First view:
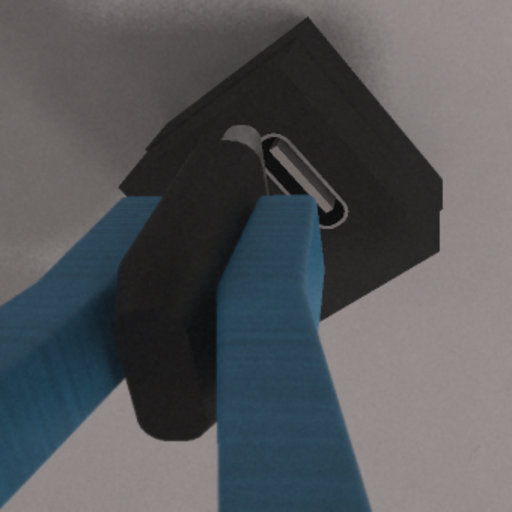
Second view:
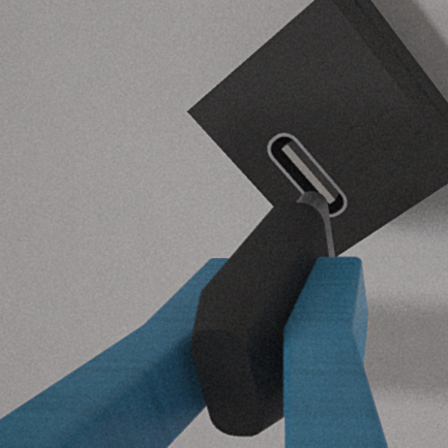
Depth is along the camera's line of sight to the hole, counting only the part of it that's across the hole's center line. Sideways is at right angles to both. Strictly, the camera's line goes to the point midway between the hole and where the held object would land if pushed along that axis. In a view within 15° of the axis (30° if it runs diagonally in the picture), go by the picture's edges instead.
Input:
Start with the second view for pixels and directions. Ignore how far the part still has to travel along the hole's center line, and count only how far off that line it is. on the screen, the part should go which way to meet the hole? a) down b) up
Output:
b

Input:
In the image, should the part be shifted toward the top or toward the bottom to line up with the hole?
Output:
Toward the top

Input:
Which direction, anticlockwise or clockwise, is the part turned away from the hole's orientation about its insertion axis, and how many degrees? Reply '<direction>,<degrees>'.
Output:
clockwise,34.1

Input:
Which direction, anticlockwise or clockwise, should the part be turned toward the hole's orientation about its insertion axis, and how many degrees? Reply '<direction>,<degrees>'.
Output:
anticlockwise,34.1

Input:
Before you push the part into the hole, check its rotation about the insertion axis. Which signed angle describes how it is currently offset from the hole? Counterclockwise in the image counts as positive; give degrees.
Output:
-34.1°

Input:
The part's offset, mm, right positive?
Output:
5.4 mm

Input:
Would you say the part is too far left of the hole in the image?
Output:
No

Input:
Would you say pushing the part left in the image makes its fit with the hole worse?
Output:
No
